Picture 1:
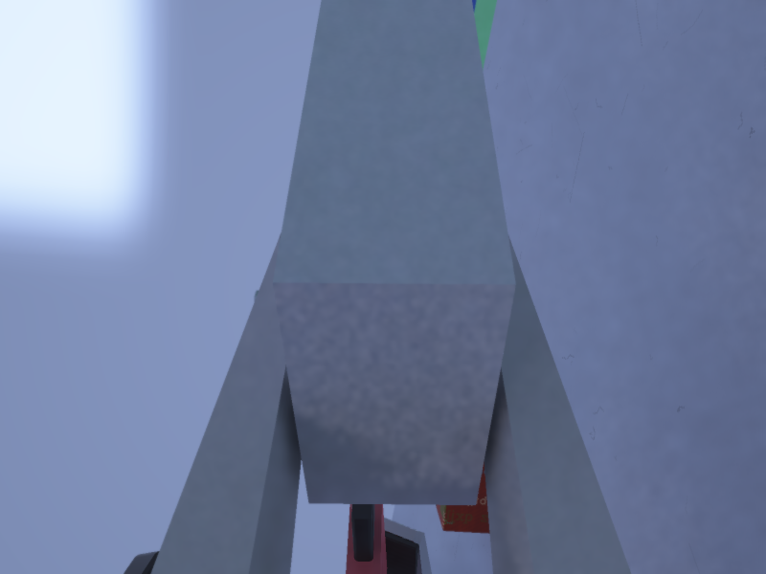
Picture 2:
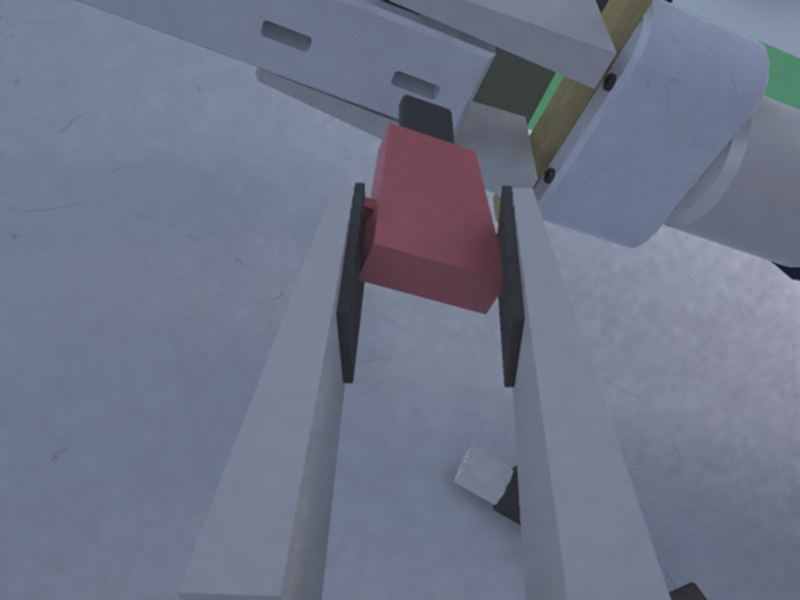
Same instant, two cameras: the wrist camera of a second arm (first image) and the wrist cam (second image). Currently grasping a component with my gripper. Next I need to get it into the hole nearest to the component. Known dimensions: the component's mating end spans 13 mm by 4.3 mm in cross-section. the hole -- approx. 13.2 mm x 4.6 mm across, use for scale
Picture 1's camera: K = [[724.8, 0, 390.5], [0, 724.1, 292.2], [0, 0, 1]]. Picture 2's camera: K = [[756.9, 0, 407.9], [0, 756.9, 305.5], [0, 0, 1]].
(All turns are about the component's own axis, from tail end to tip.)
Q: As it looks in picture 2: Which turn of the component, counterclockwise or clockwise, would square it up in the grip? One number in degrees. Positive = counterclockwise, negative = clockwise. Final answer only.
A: +21.5

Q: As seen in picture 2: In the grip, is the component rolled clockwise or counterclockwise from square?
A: clockwise

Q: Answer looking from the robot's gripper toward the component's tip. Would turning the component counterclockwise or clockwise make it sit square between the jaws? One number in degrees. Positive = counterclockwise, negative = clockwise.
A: +21.5

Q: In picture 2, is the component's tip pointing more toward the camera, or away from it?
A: away

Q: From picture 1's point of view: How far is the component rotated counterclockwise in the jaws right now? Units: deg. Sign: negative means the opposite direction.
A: +21.5
